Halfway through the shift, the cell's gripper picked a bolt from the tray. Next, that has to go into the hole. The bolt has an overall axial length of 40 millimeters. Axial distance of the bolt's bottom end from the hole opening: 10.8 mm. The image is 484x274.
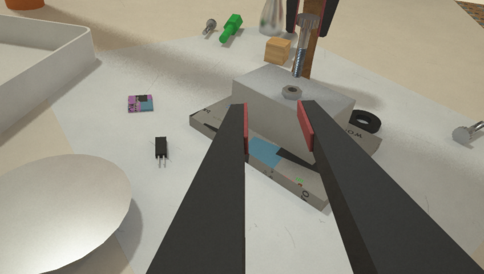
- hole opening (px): (292, 89)
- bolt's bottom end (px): (296, 76)
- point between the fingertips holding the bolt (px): (305, 34)
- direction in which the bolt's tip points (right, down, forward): [-0.09, 0.79, 0.61]
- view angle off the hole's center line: 62 degrees
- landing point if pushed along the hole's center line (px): (293, 90)
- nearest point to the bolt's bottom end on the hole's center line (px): (295, 75)
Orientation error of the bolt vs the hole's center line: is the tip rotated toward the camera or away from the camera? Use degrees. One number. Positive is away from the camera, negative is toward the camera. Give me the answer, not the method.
0
